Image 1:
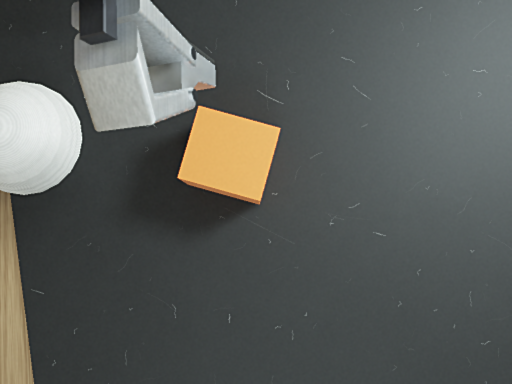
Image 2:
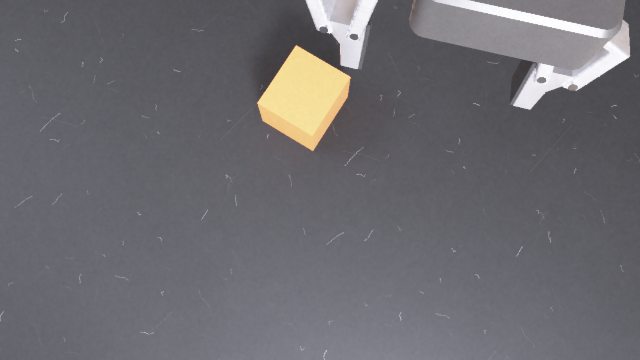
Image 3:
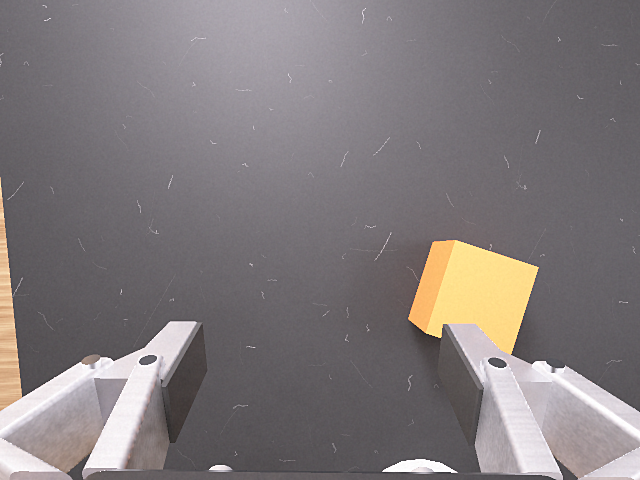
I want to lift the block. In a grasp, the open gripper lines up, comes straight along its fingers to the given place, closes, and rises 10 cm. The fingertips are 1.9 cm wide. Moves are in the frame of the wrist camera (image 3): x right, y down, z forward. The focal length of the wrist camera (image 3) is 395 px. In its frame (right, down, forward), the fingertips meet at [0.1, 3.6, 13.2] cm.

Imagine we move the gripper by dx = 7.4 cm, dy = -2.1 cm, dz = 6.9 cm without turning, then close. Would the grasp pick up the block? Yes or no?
Yes
